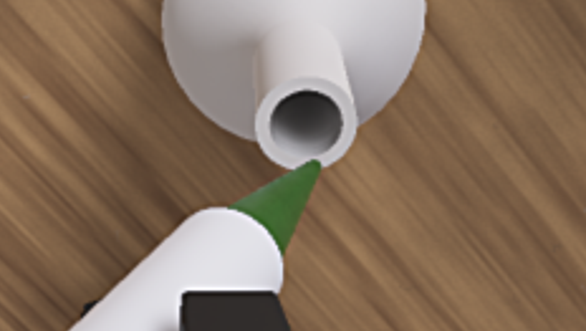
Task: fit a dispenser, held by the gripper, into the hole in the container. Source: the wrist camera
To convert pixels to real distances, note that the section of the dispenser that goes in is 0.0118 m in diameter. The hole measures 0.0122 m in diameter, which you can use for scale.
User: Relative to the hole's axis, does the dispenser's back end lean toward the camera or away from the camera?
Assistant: toward

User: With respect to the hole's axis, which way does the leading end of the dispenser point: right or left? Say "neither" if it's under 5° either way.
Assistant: right

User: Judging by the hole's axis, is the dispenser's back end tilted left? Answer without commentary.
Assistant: yes

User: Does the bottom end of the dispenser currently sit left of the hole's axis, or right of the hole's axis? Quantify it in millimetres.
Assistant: 0 mm

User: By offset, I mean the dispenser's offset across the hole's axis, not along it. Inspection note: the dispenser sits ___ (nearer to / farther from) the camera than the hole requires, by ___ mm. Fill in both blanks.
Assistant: Nearer to, 2 mm

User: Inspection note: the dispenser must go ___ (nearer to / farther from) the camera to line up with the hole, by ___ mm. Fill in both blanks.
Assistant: Farther from, 2 mm

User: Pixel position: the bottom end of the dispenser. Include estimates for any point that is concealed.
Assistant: [314, 166]

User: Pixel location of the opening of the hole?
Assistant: [305, 124]

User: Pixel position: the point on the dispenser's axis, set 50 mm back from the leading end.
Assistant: [170, 325]

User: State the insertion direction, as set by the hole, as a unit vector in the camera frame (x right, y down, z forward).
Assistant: [0.09, -0.48, 0.87]

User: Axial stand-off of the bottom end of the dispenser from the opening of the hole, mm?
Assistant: 21 mm

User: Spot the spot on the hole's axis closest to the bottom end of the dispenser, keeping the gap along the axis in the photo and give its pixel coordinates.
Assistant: [313, 177]

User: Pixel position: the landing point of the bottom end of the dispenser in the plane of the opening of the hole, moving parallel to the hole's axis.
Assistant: [306, 114]
